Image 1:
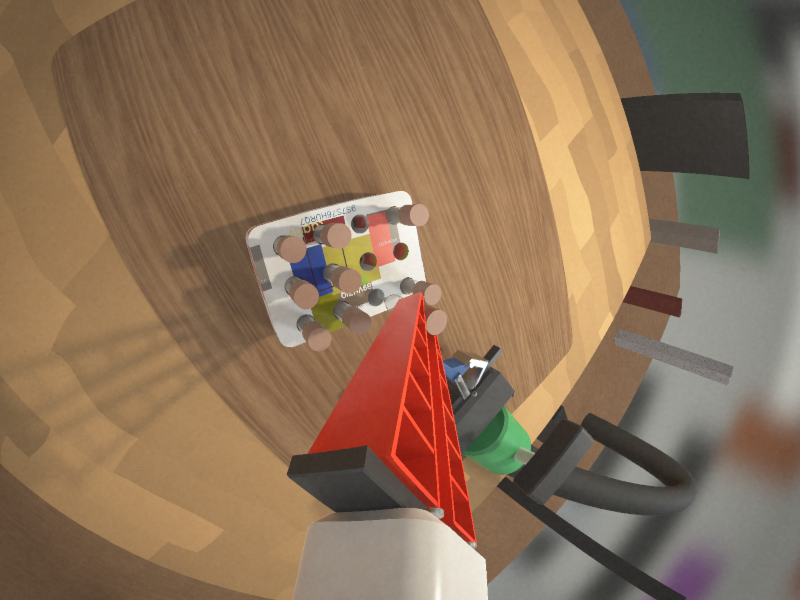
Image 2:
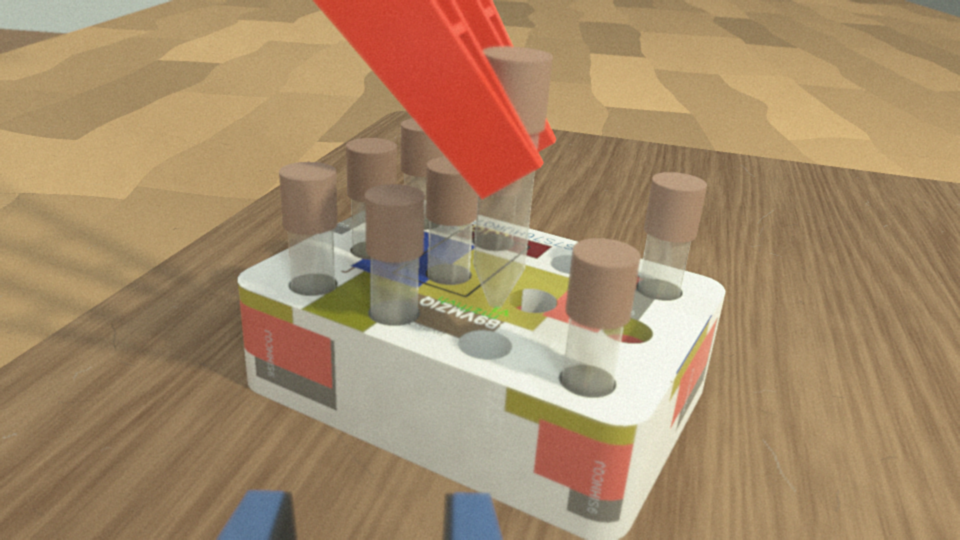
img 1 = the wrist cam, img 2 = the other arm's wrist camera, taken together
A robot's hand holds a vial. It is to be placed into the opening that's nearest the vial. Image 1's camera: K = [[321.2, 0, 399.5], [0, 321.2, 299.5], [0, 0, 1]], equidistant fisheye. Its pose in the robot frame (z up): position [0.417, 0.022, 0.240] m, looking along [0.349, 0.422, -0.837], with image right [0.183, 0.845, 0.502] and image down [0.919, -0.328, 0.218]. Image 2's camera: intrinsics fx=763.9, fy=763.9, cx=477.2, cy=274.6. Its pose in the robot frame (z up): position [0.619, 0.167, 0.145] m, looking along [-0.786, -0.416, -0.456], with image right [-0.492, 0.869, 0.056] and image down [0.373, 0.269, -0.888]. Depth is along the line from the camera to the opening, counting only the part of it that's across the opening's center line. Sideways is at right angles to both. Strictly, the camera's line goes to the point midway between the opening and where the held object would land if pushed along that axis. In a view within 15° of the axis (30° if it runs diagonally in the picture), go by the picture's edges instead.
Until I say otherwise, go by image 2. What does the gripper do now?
Move the vial 1.7 mm left. Then slide it straight in.
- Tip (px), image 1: (385, 299)
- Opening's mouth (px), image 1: (376, 297)
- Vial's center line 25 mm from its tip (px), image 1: (406, 308)
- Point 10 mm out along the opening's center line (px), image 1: (383, 300)
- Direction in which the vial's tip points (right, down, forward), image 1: [-0.51, -0.22, 0.83]
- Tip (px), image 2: (495, 304)
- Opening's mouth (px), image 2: (485, 344)
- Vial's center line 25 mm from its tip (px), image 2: (504, 199)
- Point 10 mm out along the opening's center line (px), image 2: (487, 306)
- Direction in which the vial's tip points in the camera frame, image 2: [-0.07, 0.88, 0.46]
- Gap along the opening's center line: 10.7 mm
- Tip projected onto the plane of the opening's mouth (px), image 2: (492, 345)
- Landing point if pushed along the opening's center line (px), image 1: (378, 296)
